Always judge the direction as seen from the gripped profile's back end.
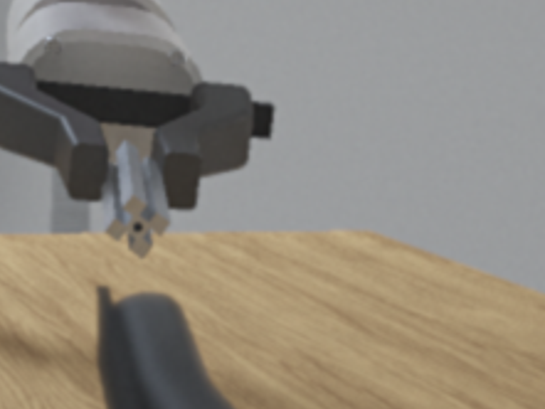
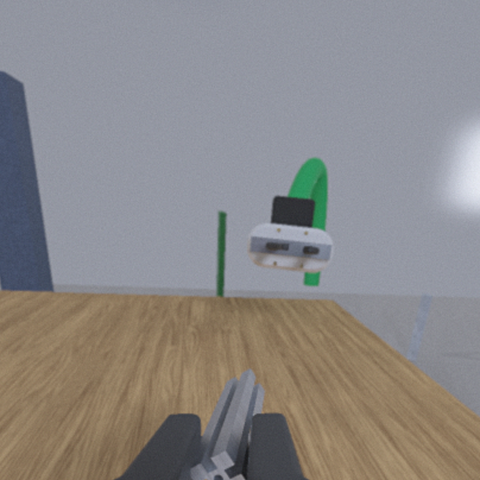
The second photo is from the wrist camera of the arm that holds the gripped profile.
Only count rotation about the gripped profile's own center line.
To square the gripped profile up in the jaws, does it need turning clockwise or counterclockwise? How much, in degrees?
clockwise, 30.5°
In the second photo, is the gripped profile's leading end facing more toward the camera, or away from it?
away
